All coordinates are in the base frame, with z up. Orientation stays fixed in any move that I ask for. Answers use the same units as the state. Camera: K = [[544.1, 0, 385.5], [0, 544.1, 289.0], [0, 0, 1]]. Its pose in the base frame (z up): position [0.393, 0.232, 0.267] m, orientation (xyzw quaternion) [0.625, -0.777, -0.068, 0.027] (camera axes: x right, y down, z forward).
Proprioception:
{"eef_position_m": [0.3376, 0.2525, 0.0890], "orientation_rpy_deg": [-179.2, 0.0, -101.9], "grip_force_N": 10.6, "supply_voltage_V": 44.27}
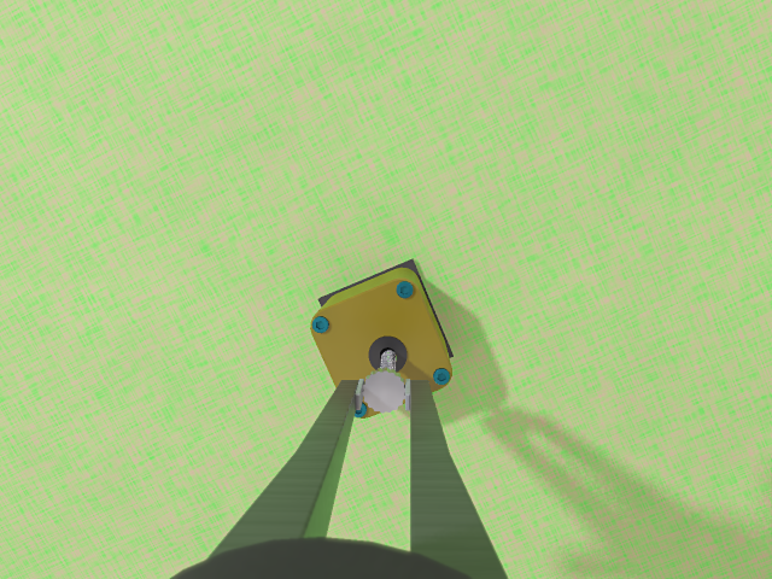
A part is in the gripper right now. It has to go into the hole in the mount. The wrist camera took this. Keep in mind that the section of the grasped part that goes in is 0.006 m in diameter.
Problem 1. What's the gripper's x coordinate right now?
0.3376

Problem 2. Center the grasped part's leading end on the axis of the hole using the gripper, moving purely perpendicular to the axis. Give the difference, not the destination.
[0.0002, 0.0006, 0.0000]

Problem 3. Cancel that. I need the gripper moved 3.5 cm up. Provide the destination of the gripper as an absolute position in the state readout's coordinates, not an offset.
[0.3376, 0.2525, 0.1240]
